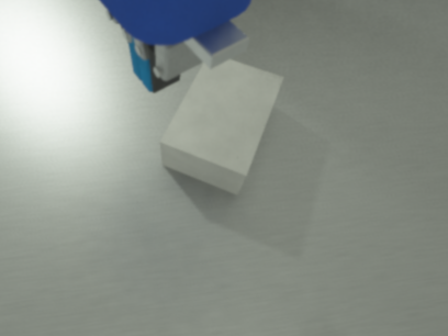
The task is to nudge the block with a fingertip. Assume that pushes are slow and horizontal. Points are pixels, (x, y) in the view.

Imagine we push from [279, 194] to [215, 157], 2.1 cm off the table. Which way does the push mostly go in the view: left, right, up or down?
left

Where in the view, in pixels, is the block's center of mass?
[222, 121]

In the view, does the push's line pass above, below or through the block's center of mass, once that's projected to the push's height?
Below it

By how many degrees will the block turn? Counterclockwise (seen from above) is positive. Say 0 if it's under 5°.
-36
